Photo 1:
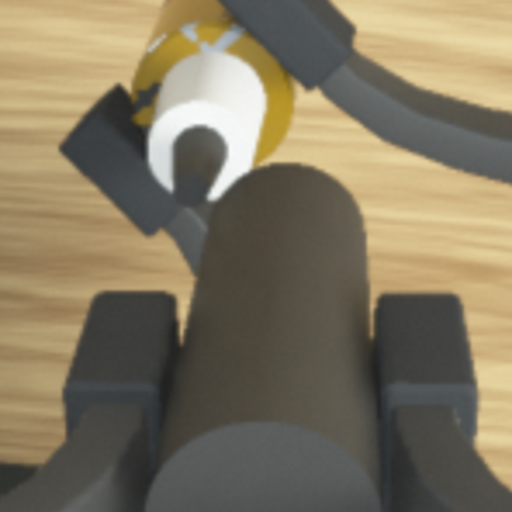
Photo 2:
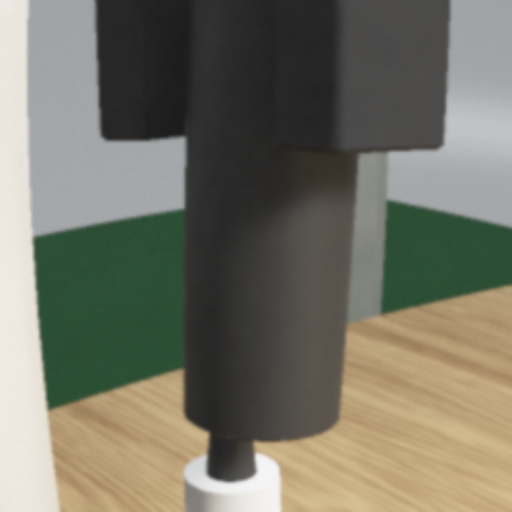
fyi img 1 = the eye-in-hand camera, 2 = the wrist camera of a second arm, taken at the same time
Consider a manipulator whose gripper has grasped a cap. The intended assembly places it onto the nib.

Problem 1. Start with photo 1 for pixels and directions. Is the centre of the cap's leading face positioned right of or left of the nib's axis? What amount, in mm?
10.1 mm right

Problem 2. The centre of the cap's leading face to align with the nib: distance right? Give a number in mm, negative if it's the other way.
-10.1

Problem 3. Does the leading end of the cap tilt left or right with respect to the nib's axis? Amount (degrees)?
1° right

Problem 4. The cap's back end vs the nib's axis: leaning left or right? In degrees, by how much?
1° left

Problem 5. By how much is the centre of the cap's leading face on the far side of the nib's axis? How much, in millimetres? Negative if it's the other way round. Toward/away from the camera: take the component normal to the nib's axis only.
3.2

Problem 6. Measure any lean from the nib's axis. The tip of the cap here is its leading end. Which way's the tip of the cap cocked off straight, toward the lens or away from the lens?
Away

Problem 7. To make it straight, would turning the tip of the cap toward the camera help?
Yes

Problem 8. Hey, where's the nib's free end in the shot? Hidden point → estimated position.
[191, 190]

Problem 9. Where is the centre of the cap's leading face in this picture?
[286, 236]

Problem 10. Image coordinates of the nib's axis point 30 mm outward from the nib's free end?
[159, 329]

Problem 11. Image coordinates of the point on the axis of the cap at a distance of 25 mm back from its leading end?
[278, 340]

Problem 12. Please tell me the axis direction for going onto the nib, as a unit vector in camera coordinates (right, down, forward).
[-0.02, -0.51, 0.86]

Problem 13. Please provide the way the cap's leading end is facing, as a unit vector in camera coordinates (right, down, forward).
[-0.02, -0.46, 0.89]

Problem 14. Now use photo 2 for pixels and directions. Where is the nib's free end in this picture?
[229, 384]

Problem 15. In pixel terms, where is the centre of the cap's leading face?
[261, 413]

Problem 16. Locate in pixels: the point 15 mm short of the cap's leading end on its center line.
[267, 268]

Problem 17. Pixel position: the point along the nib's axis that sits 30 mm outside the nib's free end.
[225, 115]

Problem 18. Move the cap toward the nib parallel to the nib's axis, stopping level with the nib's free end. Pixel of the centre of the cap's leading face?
[261, 418]

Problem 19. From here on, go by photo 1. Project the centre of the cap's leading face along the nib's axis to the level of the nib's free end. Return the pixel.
[286, 234]

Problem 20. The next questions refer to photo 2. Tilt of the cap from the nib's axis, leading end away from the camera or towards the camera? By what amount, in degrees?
2° towards
